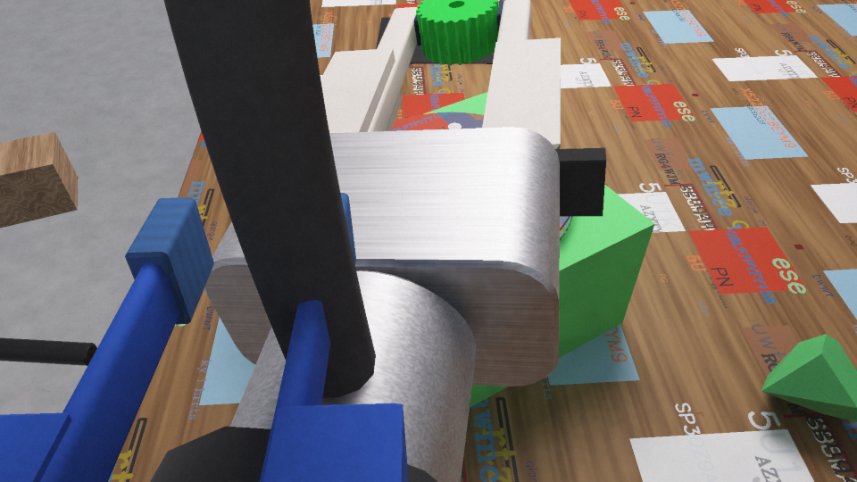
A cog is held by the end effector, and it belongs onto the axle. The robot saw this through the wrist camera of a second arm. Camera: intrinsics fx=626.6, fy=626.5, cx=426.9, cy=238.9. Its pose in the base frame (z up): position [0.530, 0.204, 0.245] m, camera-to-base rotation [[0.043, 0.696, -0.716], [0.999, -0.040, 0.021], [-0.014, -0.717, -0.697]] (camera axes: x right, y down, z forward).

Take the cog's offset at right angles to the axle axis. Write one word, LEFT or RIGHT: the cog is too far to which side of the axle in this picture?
RIGHT
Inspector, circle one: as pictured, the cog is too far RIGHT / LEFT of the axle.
Right
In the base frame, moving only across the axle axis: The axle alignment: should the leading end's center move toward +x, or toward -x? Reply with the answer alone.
+x
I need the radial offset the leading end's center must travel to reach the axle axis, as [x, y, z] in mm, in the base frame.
[9.5, -2.7, 0.0]
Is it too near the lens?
No
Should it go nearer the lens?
Yes
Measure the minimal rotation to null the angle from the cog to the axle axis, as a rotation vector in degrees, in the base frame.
[-7, 2, 0]
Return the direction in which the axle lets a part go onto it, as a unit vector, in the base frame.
[0.00, 0.00, -1.00]
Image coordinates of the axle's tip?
[454, 126]
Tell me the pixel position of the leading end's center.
[461, 46]
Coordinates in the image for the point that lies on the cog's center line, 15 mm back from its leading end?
[457, 7]
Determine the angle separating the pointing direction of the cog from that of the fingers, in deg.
90 degrees
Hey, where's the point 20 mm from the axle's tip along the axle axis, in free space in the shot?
[455, 82]
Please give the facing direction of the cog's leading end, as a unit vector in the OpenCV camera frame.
[0.14, 0.73, 0.67]
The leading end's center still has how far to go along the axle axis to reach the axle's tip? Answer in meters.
0.0303 m
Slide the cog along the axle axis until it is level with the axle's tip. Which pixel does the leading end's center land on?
[459, 113]
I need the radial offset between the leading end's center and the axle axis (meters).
0.0099 m
